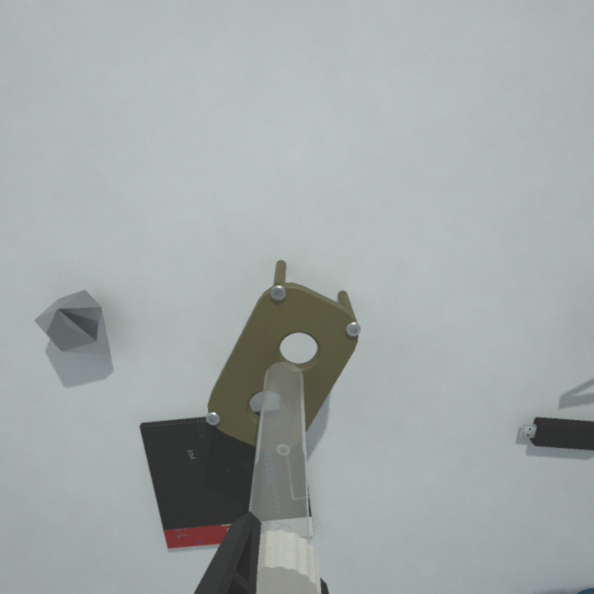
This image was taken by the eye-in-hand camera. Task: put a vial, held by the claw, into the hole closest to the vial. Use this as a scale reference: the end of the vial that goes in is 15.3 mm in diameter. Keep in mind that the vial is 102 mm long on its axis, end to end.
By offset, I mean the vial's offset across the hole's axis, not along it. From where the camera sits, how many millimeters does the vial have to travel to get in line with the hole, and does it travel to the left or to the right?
6.0 mm, to the right

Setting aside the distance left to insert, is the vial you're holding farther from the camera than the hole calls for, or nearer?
Farther
